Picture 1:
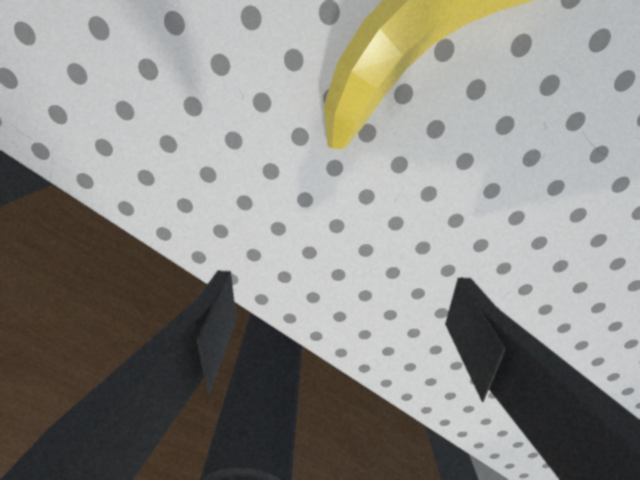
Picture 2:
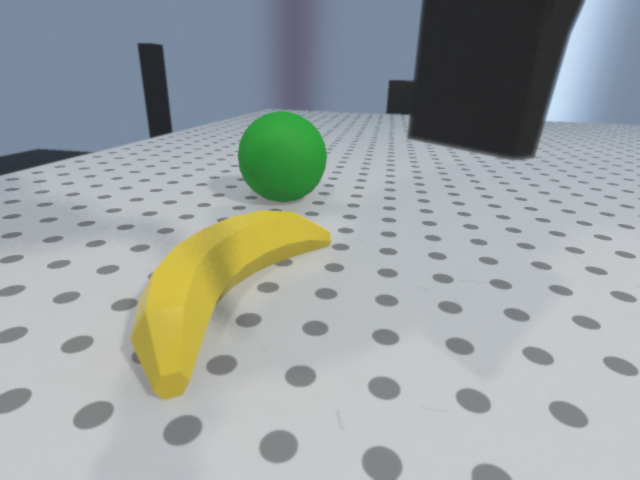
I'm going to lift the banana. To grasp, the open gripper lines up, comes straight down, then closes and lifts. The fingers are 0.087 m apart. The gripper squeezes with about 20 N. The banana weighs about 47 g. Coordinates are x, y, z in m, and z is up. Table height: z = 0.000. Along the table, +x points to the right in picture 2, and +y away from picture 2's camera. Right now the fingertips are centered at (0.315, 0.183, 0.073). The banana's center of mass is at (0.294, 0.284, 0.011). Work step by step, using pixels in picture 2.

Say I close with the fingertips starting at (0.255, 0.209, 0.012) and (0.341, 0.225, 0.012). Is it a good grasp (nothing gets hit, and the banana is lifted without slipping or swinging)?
Open fingertips: (5, 392) and (355, 356)
Their height above the table: 0.012 m
Way in: clear.
The fingers overlap it by 0.001 m from their tips.
They only catch its edge, so the first finger pushes it aside.
Answer: No.
